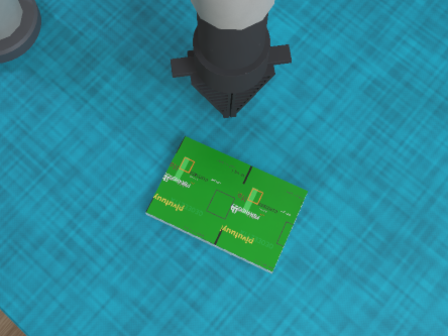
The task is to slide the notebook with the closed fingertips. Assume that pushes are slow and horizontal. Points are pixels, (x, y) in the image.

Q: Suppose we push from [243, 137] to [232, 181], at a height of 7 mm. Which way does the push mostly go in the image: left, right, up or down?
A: down

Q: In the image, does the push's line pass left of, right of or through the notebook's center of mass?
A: Through it

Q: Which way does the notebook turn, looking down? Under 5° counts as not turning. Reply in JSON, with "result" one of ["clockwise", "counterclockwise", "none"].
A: {"result": "none"}
